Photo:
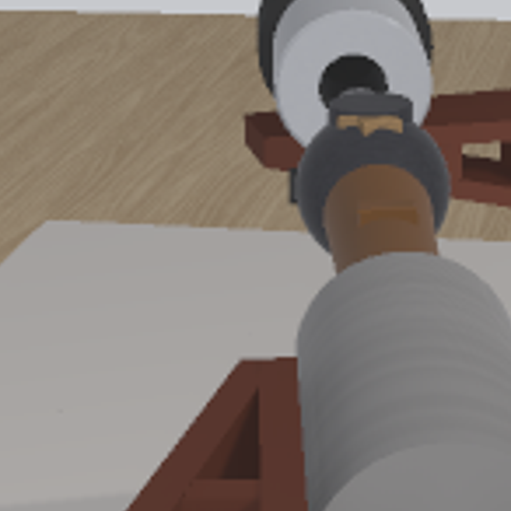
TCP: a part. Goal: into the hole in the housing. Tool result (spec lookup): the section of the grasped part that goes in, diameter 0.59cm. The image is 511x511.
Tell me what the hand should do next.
It's lined up and straight, so push it straight in.
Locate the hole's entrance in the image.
(353, 87)
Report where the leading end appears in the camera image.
(359, 118)
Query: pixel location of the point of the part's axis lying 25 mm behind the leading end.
(374, 196)
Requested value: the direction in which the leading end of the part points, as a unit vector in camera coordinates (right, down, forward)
[0.05, -0.29, 0.96]
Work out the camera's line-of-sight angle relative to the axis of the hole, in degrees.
14
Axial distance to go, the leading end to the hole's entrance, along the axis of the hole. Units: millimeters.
Unclear when looking along the axis: probably 0 to 17 mm. A side view would settle it.
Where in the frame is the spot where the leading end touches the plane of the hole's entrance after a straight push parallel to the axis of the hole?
(352, 85)
